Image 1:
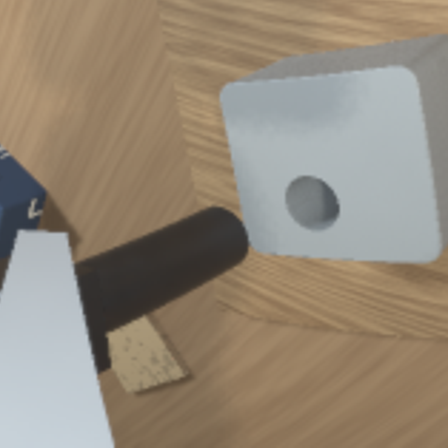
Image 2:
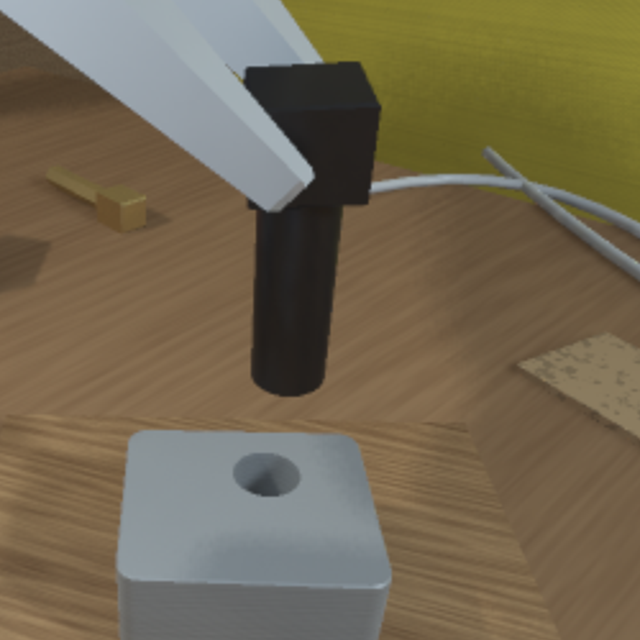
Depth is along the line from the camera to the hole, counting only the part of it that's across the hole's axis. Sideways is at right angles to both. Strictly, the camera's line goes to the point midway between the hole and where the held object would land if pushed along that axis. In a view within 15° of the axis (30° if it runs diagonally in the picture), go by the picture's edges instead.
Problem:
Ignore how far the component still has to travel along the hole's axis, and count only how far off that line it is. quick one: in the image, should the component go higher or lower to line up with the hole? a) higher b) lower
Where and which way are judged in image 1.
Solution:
b
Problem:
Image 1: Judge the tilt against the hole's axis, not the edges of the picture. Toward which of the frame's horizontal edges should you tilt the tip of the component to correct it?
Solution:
Toward the top edge
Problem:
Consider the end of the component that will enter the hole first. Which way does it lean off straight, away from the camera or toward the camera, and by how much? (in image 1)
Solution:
Away from the camera, 4.3°
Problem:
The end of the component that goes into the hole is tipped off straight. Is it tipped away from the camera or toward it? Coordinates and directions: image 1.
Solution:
away
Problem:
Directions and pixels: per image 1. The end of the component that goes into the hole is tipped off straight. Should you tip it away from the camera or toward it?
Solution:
toward
